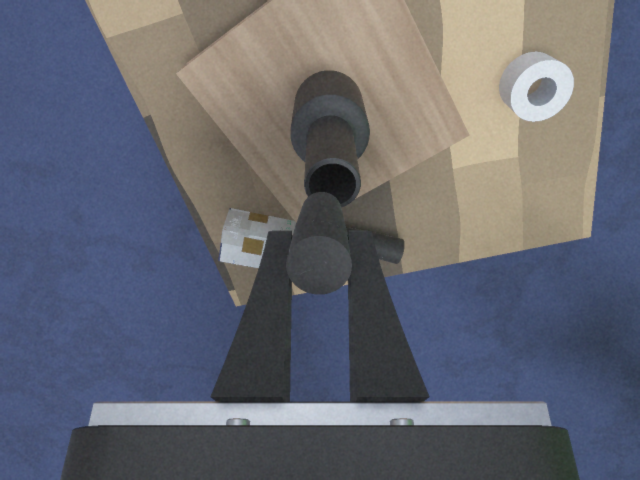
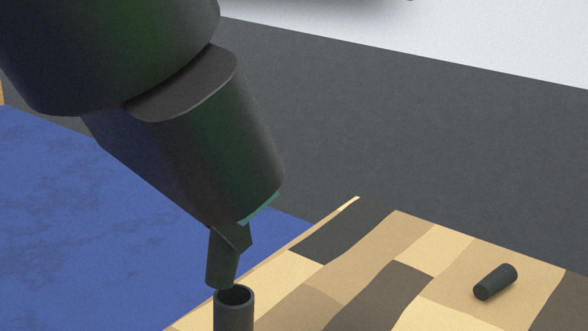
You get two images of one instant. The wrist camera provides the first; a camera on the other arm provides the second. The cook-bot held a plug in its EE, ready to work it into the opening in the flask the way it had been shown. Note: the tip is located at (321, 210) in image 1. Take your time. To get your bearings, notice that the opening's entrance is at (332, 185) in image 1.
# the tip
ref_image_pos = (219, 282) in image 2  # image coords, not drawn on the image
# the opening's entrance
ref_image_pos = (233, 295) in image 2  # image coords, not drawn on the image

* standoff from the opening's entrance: 7.5 mm
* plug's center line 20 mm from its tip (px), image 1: (320, 233)
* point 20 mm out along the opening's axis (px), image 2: (234, 259)
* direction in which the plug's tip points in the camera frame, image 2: [-0.18, 0.94, 0.28]
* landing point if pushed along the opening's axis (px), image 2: (218, 295)
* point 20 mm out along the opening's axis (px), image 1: (334, 215)
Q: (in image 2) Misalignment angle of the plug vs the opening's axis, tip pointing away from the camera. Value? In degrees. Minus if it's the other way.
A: -7
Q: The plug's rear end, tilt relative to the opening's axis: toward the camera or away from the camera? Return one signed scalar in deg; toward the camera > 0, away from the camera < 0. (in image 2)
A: -7
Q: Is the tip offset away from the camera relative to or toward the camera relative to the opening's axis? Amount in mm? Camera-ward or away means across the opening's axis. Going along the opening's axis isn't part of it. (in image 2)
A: toward, 0.3 mm
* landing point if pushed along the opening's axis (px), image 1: (321, 200)
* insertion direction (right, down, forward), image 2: [-0.05, 0.91, 0.41]
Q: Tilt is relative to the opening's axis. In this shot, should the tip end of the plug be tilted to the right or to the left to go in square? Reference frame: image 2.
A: It should be tilted to the right.
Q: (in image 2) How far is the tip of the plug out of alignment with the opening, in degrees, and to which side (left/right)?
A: 8 degrees, left
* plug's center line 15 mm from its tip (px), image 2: (223, 253)
